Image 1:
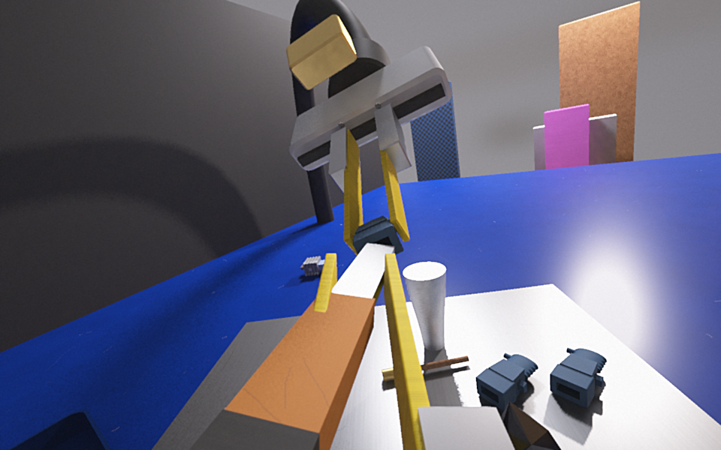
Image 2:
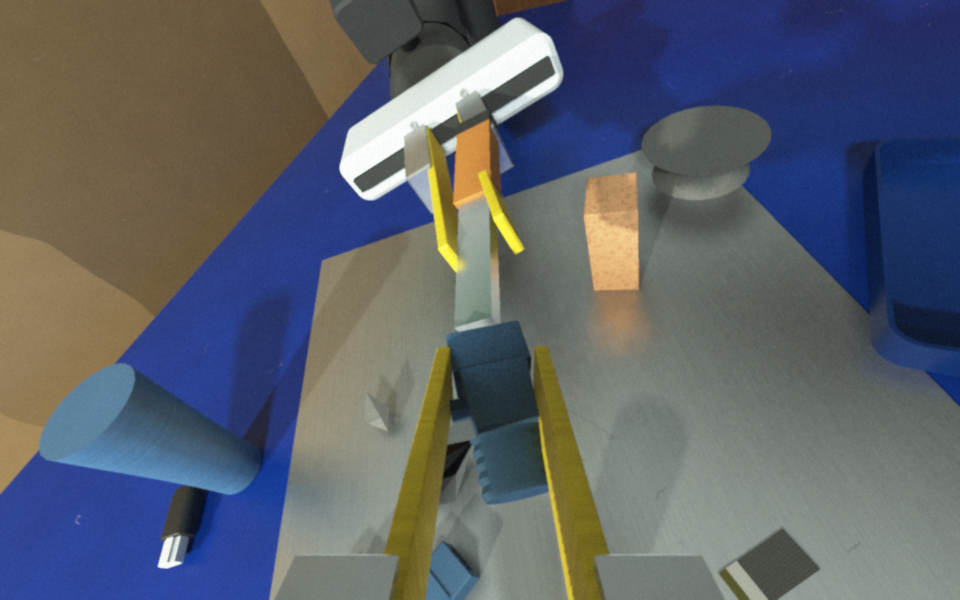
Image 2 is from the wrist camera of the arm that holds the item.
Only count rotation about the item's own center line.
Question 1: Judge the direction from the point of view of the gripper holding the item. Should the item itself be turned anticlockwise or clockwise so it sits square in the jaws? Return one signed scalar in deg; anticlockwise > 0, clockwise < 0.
-1
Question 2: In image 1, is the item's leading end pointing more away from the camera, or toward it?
toward
